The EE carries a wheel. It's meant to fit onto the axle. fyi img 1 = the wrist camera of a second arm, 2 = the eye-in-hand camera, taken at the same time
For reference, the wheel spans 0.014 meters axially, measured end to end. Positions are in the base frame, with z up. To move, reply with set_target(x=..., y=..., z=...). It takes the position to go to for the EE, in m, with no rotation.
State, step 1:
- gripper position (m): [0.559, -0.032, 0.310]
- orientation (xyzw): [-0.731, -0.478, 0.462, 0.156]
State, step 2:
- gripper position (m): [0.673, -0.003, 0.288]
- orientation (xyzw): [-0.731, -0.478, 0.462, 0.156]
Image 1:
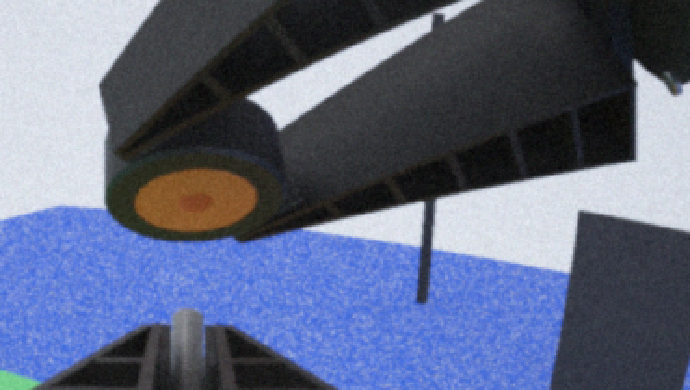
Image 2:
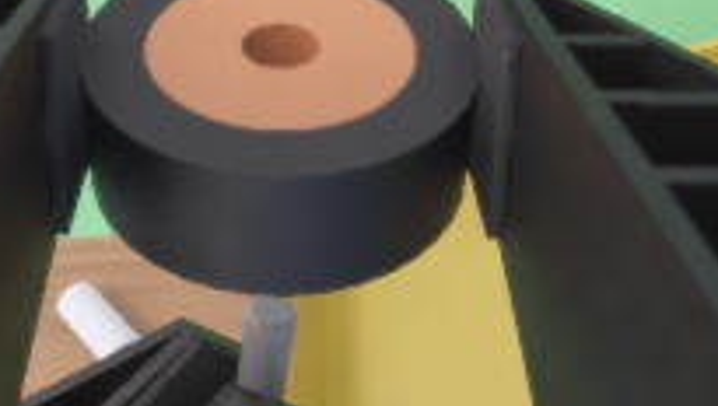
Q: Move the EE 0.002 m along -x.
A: set_target(x=0.671, y=-0.003, z=0.288)
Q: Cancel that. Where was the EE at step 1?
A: [0.559, -0.032, 0.310]
